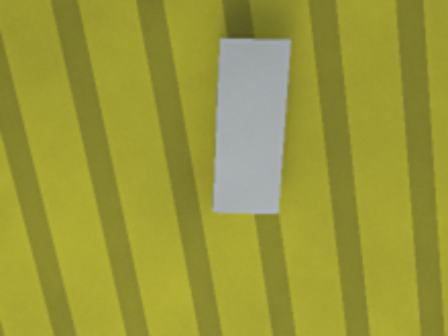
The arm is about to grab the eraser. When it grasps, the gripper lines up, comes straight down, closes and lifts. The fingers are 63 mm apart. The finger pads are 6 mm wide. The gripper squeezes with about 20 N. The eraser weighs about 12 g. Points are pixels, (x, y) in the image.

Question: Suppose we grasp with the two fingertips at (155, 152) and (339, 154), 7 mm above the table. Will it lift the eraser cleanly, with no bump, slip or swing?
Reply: Yes
